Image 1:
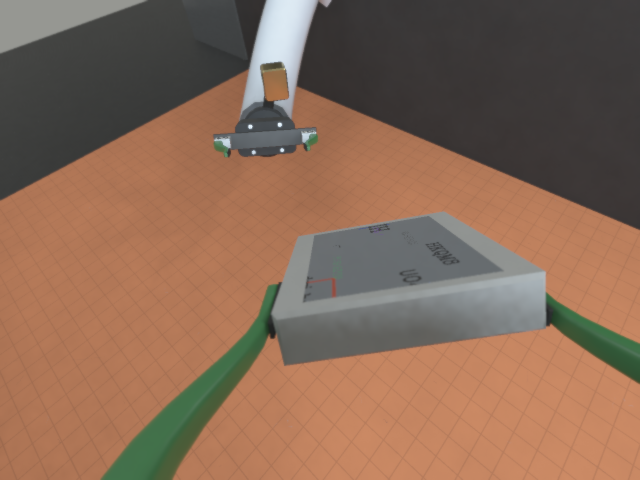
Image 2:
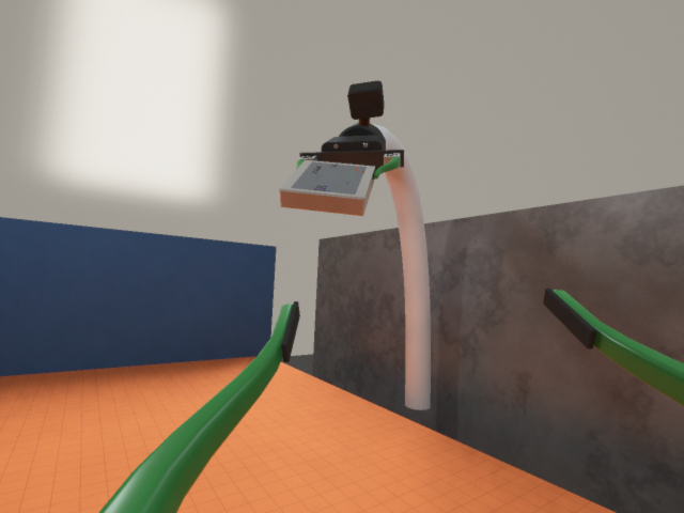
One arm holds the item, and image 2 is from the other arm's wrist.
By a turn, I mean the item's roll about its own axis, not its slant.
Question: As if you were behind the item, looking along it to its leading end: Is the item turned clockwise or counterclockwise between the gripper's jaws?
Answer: counterclockwise
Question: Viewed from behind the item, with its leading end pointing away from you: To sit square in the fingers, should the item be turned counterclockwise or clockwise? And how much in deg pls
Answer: clockwise, 7°
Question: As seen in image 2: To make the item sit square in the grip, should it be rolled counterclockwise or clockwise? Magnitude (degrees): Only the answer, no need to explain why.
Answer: counterclockwise, 7°
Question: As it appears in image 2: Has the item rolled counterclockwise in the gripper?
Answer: no
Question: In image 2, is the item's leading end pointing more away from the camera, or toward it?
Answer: toward
